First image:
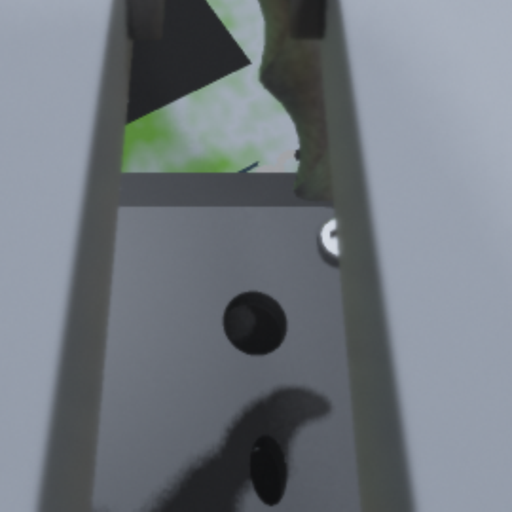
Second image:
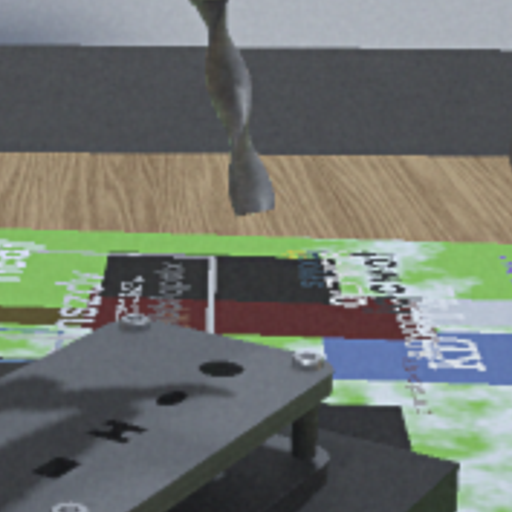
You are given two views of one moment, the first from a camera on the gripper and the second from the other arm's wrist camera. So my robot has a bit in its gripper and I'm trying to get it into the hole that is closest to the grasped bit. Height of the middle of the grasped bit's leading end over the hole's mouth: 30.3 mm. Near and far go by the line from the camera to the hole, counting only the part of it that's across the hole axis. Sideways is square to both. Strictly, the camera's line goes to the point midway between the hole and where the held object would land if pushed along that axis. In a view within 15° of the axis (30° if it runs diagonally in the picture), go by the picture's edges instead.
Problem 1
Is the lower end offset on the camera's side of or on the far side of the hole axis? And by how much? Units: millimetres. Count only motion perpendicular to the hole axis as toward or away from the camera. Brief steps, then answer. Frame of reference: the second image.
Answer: The second image: lower end at (255, 212), hole at (221, 368)
The first image: lower end at (328, 186), hole at (255, 322)
Let g be the gap along the axis, d the offset away from the second image's camera, and s the offset to the right in the second image
s ≈ 5.3 mm
In the second image it looks 28.7 mm out along the axis: 0.94 g + 0.35 d = 28.7
In the first image it looks 2.2 mm across the axis (right is positive): -0.81 d + 0.59 s = 2.2
Solving: g = 30.1 mm, d = 1.1 mm
Final answer: 1.1 mm to the far side
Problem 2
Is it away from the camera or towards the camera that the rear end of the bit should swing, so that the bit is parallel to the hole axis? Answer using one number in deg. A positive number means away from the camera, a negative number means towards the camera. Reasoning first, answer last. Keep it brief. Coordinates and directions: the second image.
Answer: If it were straight, the bit would be seen about 75° from end-on
It's seen about 91° from end-on
Its rear end leans 91 - 75 = 16° away from the camera, so its lower end points towards the camera
Final answer: -16
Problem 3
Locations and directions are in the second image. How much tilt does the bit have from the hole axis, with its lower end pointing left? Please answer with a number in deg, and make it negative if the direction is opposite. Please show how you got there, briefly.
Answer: Lower end at (255, 212)
30 mm back along its center line: (222, 53)
If it were straight, that would be at (261, 51)
The difference has a component of 38.6 px left
At about 5.54 px/mm, that's 38.6 / 5.54 = 7.0 mm
Its rear end leans asin(7.0 / 30) = 13° that way, so its lower end points right
Final answer: -13
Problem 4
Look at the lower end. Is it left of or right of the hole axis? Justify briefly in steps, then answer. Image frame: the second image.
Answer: Lower end at (255, 212), hole at (221, 368)
Gap along the axis ≈ 30.3 mm
Pushed straight in, it lands at (249, 367)
Its miss has a component of 28.5 px right
Scale that way ≈ 5.36 px/mm
Offset = 28.5 / 5.36 = 5.3 mm
Final answer: right
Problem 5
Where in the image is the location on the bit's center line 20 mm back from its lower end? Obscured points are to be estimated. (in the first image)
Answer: (299, 79)
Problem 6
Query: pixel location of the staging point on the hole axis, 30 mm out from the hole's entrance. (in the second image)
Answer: (225, 215)
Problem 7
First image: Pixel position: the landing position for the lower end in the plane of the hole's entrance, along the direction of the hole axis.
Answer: (283, 296)
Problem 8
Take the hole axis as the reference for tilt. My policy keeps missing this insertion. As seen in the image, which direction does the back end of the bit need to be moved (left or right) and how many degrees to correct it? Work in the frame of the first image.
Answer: Right, 21 degrees
